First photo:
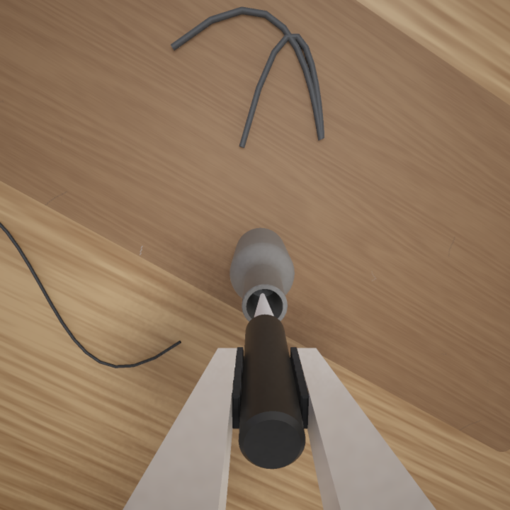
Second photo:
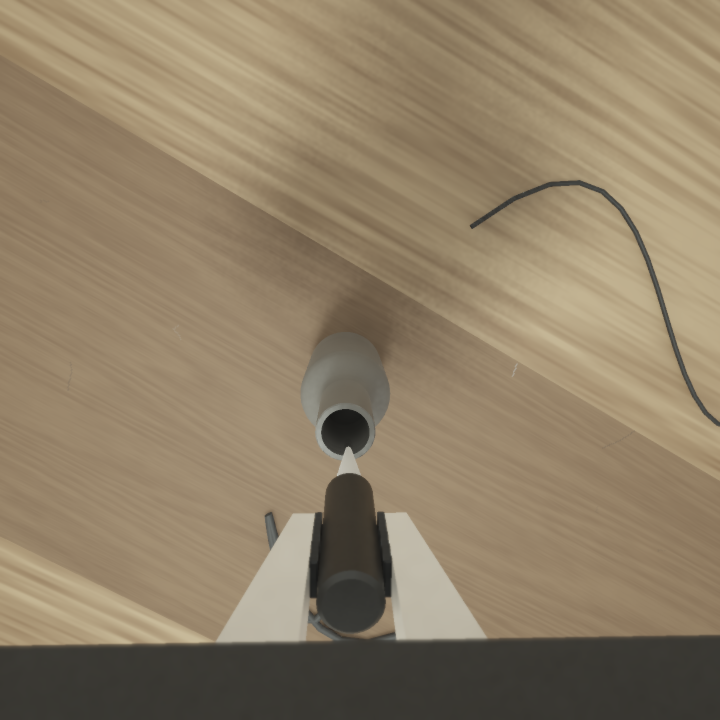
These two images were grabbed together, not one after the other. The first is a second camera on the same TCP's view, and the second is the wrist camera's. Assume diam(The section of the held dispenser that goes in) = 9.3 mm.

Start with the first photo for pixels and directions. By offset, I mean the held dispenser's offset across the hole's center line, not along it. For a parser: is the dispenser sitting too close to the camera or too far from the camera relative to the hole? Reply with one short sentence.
It is too close to the camera.
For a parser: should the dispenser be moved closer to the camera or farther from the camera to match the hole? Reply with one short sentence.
It should be moved farther from the camera.
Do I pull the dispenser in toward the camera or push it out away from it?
Push it out away from the camera, 5.4 mm.
